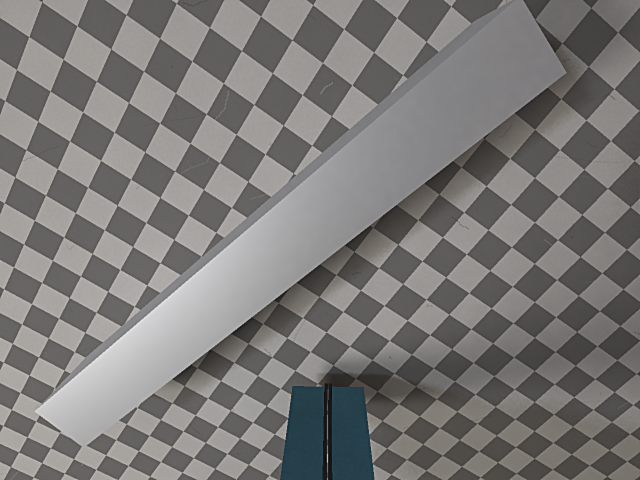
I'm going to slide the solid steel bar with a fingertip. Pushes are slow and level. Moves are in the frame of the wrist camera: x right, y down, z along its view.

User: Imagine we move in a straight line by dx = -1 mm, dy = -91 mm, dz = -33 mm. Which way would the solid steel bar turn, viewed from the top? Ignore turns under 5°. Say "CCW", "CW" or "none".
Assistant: CCW
